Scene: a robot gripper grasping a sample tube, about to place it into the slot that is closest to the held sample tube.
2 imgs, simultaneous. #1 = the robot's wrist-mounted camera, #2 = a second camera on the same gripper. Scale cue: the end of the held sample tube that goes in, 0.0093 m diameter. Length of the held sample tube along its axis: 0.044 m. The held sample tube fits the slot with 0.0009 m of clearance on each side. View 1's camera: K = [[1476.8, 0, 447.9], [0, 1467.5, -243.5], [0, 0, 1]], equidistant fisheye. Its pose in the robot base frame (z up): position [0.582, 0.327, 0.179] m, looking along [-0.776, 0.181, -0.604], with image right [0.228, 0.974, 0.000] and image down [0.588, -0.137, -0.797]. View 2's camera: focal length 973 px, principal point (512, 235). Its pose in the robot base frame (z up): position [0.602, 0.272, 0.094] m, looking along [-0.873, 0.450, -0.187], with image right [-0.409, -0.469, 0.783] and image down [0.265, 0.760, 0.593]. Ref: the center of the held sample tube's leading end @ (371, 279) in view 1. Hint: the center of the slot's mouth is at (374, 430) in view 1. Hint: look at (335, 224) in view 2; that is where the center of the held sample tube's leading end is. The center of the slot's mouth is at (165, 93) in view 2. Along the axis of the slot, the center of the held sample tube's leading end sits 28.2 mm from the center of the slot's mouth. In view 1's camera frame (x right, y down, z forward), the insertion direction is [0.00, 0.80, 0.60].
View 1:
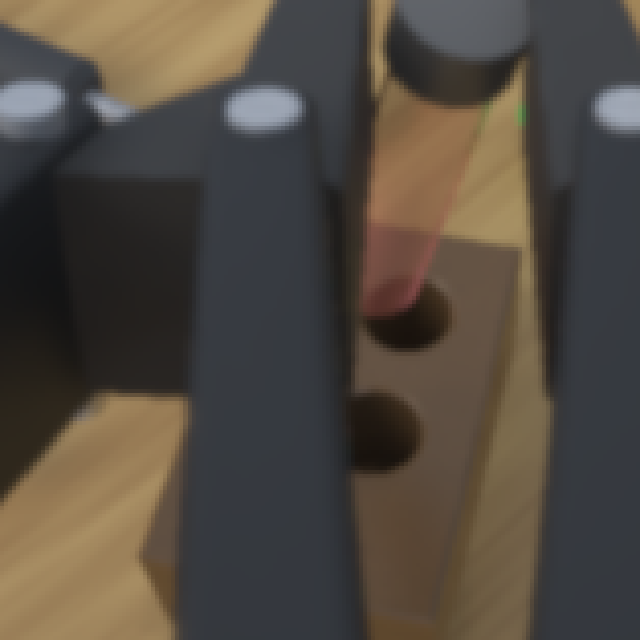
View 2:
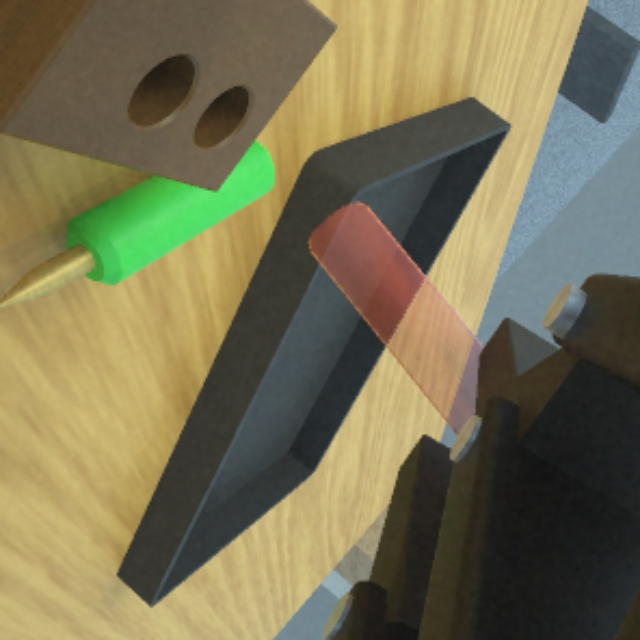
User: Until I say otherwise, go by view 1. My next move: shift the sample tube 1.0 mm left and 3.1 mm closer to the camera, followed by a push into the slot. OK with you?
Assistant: Not yet. Swing the sample tube's tail end 12° left and 4° farther from the camera, pivoting on its tip. Then make that move, and push it straight in.
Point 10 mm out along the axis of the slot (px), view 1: (370, 390)
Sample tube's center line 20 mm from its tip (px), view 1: (408, 173)
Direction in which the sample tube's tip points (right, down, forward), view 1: [-0.21, 0.75, 0.63]
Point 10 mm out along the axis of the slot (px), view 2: (220, 137)
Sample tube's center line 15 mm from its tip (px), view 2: (407, 313)
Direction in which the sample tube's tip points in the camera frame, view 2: [-0.64, -0.75, 0.18]
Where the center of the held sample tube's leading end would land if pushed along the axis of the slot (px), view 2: (177, 99)
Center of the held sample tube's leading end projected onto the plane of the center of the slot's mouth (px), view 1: (381, 406)
